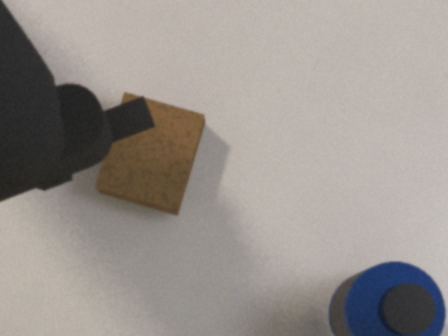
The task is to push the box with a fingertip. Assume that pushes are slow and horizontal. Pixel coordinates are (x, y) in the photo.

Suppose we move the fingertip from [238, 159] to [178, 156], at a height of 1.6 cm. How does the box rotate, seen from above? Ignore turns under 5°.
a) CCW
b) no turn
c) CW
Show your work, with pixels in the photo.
In the photo, it goes mostly left.
The center of mass is at [151, 154].
The push's line passes through the center of mass.
Pushing left, through the center of mass, slides it with almost no turn.
Answer: b
